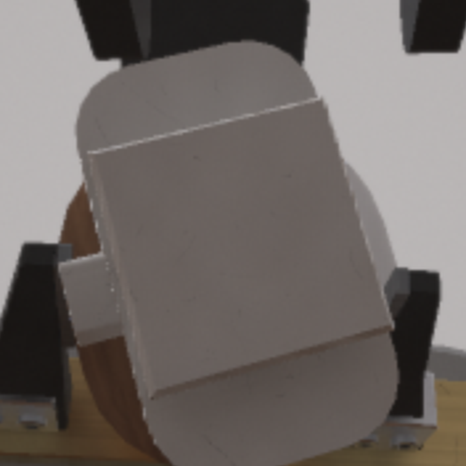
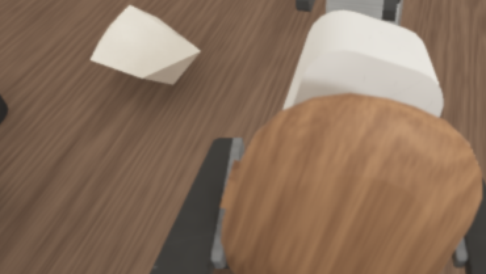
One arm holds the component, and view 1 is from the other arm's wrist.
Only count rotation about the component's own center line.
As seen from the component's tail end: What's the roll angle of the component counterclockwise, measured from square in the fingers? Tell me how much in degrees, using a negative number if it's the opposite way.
-19
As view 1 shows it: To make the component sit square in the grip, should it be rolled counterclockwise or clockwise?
Clockwise
